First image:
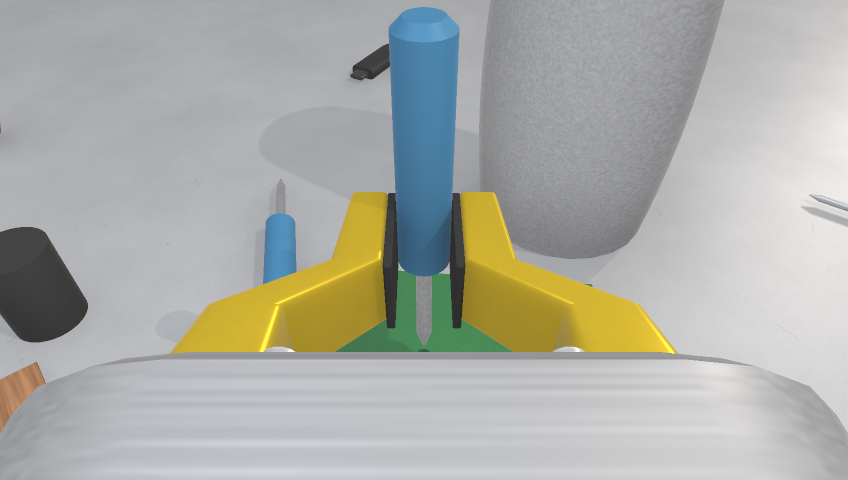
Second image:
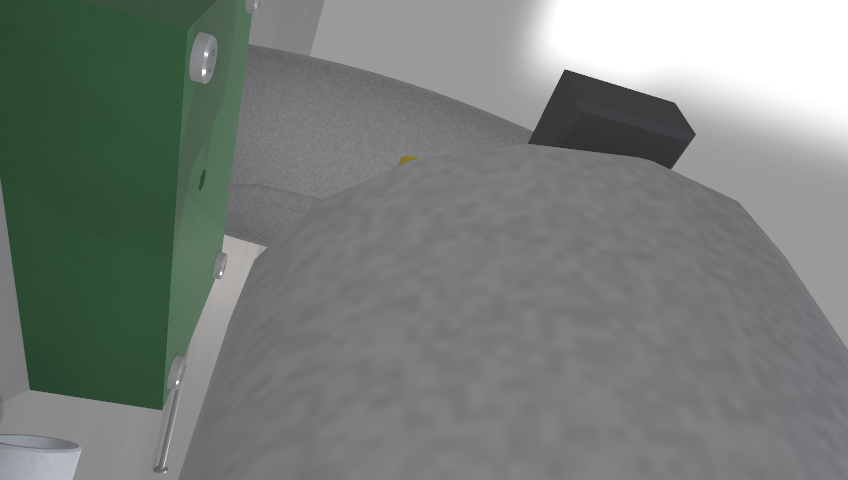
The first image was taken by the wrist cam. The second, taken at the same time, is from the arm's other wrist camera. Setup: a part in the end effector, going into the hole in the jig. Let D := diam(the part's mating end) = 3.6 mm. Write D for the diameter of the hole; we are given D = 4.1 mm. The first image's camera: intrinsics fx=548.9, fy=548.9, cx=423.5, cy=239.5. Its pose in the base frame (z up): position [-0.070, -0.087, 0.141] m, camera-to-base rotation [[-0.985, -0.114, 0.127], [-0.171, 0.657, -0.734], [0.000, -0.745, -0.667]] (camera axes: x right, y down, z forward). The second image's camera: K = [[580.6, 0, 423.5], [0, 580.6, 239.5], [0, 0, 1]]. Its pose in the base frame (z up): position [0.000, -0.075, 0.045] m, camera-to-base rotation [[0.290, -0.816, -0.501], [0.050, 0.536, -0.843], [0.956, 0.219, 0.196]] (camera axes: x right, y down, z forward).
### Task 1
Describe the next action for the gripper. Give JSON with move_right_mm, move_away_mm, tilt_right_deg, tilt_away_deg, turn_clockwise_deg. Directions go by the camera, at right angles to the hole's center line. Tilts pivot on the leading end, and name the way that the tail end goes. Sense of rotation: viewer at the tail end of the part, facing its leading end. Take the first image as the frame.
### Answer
{"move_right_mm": -0.2, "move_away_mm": 0.0, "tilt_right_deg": 0, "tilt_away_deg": 0, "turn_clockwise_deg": 0}
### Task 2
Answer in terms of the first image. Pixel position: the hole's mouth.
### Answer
[423, 355]
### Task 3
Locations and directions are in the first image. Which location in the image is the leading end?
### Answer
[423, 345]
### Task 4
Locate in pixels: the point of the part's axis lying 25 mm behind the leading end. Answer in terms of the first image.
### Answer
[423, 275]
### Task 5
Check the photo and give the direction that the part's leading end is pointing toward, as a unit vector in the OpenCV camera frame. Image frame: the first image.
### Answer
[0.00, 0.75, 0.66]
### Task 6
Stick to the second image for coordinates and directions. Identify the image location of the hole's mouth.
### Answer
[202, 179]
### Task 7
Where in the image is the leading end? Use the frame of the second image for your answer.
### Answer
[226, 186]
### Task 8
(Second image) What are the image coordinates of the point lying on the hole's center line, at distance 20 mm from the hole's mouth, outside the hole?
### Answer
[312, 205]
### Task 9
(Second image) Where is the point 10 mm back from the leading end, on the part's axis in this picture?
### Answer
[281, 198]
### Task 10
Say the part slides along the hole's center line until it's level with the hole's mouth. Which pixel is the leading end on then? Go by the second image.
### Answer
[202, 180]
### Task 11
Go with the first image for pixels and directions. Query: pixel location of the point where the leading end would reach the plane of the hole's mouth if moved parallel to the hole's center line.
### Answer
[423, 355]
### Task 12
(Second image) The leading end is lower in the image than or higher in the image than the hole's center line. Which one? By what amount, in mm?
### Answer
0 mm
